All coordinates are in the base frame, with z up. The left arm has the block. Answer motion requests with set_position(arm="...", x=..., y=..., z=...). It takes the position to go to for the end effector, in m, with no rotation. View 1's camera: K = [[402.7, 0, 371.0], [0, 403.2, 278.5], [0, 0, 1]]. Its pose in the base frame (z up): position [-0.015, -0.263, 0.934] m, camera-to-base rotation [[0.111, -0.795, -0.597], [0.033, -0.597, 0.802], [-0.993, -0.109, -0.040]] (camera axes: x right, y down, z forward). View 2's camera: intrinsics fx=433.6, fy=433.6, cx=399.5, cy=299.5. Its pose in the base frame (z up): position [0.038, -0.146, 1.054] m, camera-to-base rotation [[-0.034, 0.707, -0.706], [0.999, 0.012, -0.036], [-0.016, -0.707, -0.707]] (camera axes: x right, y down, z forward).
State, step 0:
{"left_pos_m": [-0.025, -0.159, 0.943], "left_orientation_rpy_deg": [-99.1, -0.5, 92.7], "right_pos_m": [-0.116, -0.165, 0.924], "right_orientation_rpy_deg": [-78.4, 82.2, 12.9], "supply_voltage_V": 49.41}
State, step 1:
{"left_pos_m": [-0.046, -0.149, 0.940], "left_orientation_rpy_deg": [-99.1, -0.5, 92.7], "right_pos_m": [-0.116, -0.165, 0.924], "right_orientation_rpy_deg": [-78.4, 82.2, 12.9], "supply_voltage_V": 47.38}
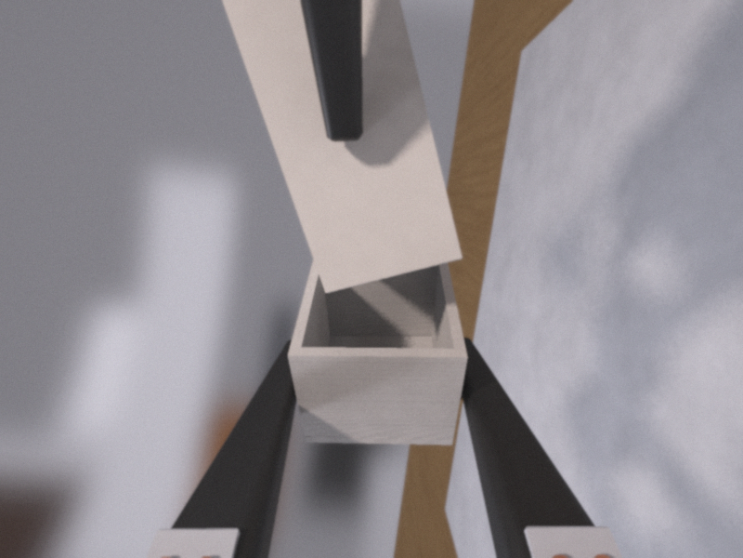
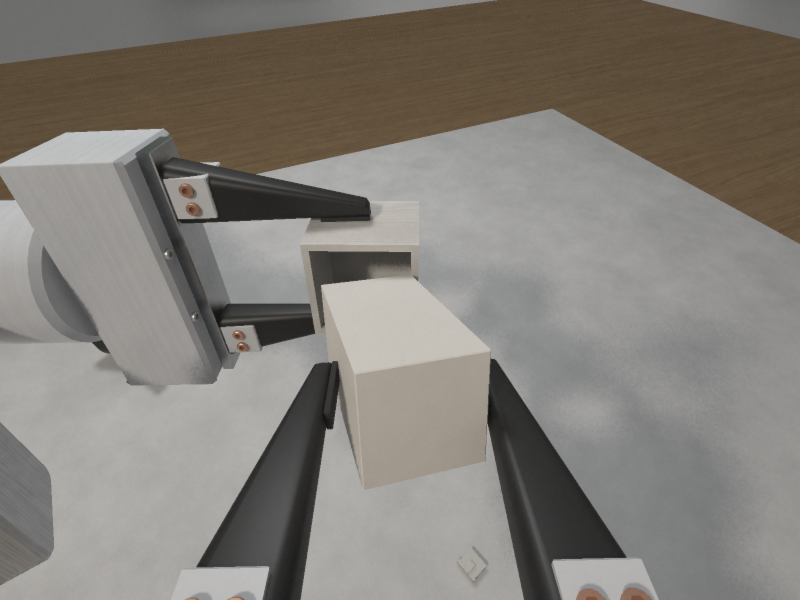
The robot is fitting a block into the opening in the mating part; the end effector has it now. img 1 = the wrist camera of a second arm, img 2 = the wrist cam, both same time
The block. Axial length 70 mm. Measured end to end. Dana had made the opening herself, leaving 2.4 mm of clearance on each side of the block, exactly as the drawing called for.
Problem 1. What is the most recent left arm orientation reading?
[-99.1, -0.5, 92.7]
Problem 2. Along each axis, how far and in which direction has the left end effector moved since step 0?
[-0.021, 0.010, -0.003]
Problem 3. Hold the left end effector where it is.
set_position(arm="left", x=-0.046, y=-0.149, z=0.940)
